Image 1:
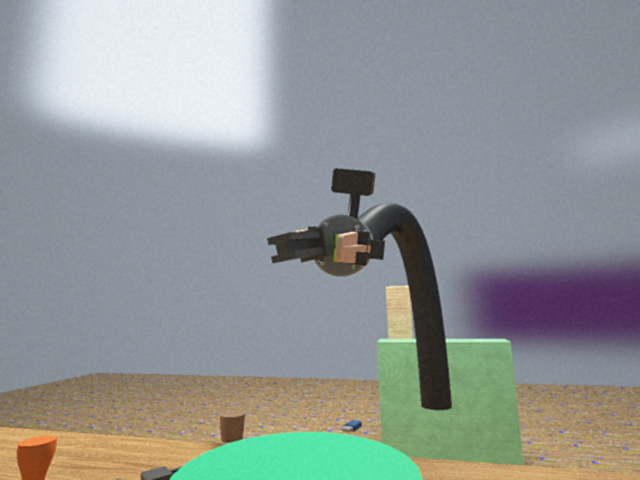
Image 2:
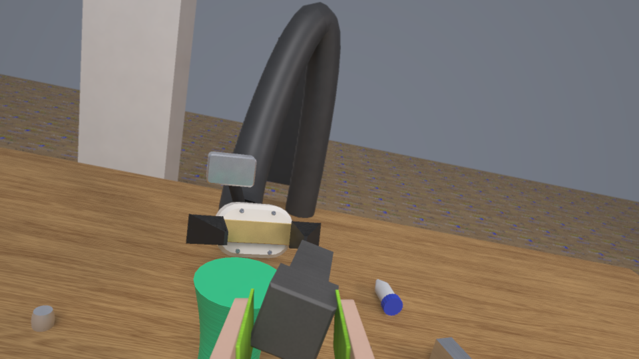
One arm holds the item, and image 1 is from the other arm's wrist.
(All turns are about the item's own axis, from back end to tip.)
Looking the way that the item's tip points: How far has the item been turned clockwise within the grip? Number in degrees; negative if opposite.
19

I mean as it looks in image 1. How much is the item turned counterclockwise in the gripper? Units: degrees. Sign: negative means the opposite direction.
19

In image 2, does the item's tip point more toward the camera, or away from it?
Away

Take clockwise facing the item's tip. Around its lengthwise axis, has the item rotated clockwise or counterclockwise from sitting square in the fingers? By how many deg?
Counterclockwise, 19°
